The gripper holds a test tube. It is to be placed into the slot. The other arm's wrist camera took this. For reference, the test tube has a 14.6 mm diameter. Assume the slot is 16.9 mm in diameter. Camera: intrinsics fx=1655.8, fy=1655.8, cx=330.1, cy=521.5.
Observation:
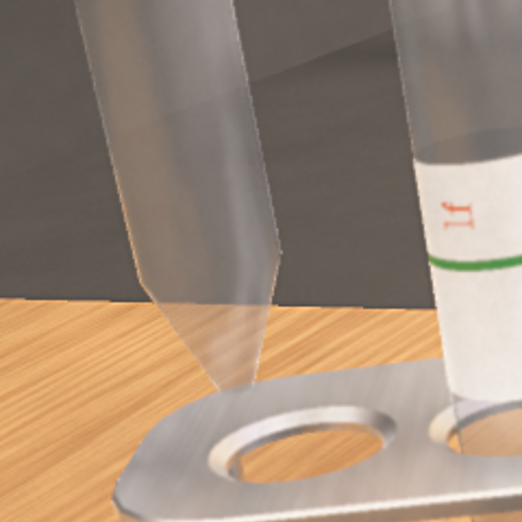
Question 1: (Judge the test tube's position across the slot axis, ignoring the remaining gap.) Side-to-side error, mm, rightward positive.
-5.6 mm

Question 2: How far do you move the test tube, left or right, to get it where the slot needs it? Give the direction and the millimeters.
5.6 mm right

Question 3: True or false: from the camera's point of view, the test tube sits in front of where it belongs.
False
